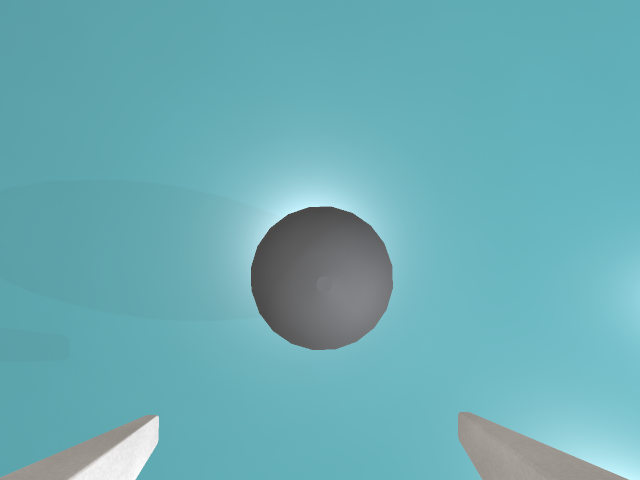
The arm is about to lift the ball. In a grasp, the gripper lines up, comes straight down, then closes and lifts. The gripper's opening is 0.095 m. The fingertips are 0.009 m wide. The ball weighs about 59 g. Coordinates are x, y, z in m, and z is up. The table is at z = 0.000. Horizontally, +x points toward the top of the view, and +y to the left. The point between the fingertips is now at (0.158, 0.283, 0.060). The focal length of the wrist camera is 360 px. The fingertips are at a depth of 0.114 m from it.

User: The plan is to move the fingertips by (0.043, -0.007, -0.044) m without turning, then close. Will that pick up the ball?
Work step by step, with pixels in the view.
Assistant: Open fingertips: (217, 278) and (431, 278)
Their height above the table: 0.016 m
Way in: clear.
The fingers overlap it by 0.041 m from their tips.
Width at the pads: 0.056 m
Once gripped, the pads press on it head-on.
Weight: about 59 g
Center of mass: (321, 276), 0.002 m horizontally from the middle of where it's gripped
The pads can hold that.
Answer: Yes.

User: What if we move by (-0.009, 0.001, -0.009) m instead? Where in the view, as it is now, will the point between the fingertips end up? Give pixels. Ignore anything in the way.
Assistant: (307, 441)

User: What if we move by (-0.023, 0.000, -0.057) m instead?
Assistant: (310, 415)

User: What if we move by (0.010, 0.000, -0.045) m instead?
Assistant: (310, 352)

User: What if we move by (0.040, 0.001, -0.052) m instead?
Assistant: (308, 284)
